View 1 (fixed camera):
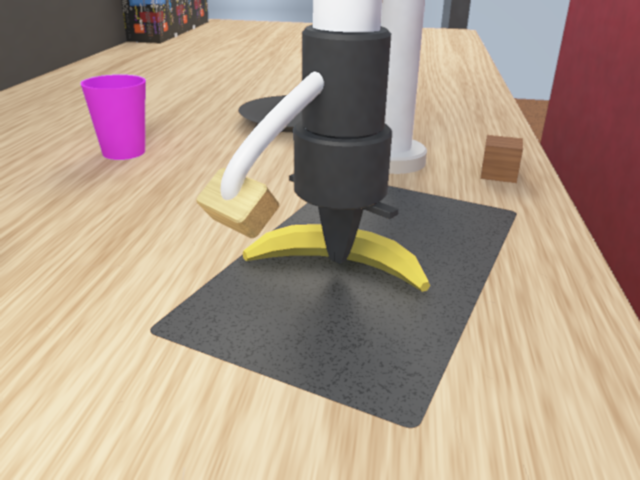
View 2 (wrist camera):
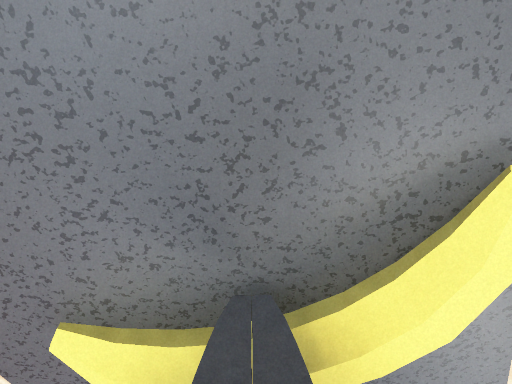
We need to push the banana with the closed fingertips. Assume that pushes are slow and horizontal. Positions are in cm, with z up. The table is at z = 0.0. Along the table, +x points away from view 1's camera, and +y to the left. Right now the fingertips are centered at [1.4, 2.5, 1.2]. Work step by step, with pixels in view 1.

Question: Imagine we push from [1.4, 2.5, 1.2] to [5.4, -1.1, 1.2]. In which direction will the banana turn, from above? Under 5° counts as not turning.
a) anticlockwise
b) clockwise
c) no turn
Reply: Center of mass: [340, 247]
Path: [337, 260] to [374, 240]
Looking along the push, its line passes 1.4 cm right of the center of mass.
Pushing on the right turns it counterclockwise.
Answer: a
